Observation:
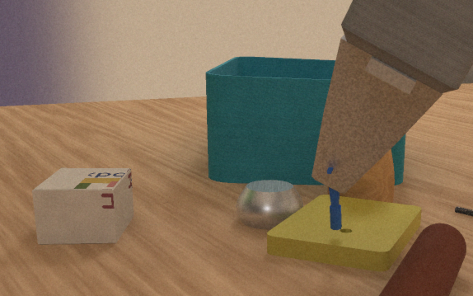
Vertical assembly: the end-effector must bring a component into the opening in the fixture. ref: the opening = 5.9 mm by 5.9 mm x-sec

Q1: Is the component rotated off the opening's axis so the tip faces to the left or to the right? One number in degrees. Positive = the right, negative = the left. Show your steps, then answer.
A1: Tip at (336, 227)
10 mm back along its center line: (335, 208)
If it were straight, that would be at (336, 208)
The difference has a component of 1.3 px to the left
At about 2.12 px/mm, that's 1.3 / 2.12 = 0.6 mm
Its rear end leans asin(0.6 / 10) = 3° that way, so its tip points to the right
Answer: 3

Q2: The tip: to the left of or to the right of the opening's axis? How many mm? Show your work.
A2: Tip at (336, 227), opening at (345, 230)
Gap along the axis ≈ 4.8 mm
Pushed straight in, it lands at (335, 237)
Its miss has a component of 9.8 px to the left
Scale that way ≈ 2.05 px/mm
Offset = 9.8 / 2.05 = 4.8 mm
Answer: left, 4.8 mm

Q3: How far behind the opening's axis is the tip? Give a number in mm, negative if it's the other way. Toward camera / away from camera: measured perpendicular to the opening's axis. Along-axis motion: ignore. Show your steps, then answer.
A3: Tip at (336, 227), opening at (345, 230)
Gap along the axis ≈ 4.8 mm
Pushed straight in, it lands at (335, 237)
Its miss has a component of 7.0 px toward the viewer
Scale that way ≈ 0.7 px/mm
Offset = 7.0 / 0.7 = 10.0 mm
Answer: -10.0
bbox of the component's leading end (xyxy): [330, 225, 341, 230]
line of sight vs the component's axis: 65 deg
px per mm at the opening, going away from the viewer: 0.7
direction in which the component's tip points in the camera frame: [0.01, 0.93, 0.38]
